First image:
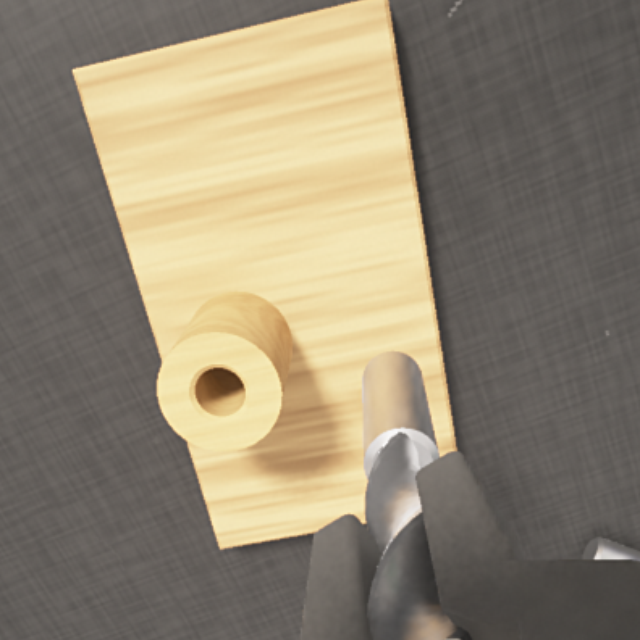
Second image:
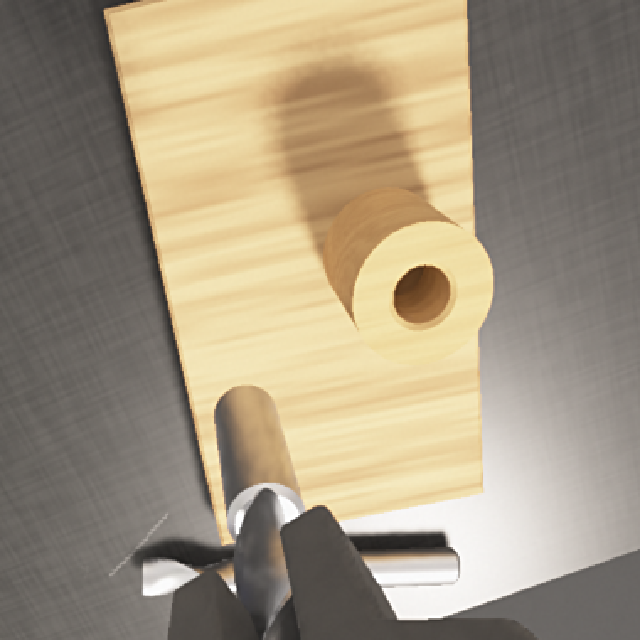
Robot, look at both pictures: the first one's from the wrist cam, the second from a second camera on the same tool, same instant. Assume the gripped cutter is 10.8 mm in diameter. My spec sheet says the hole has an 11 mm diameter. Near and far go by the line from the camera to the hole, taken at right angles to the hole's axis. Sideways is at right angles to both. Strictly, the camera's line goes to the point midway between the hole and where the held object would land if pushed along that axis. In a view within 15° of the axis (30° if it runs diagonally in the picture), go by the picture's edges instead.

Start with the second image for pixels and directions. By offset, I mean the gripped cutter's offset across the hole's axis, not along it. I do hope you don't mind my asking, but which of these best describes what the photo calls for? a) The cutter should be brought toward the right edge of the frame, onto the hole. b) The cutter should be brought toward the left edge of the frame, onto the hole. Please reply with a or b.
a
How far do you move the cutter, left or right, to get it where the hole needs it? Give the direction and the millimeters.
36.8 mm right
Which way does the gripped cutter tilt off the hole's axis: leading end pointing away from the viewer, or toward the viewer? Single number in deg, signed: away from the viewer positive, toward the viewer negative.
0.0
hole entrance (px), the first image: (219, 393)
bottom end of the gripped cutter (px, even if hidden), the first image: (392, 378)
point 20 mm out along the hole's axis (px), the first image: (205, 427)
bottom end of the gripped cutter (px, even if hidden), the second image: (244, 413)
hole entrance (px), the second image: (423, 296)
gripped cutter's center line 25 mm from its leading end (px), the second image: (257, 475)
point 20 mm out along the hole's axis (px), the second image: (451, 327)
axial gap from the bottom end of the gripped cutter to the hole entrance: 27.1 mm
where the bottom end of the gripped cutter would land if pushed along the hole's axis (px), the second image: (234, 361)
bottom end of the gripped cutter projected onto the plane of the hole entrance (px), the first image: (387, 338)
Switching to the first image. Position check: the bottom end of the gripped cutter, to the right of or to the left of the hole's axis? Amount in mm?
32.5 mm right
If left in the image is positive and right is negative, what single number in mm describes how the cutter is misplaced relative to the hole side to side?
-32.5 mm
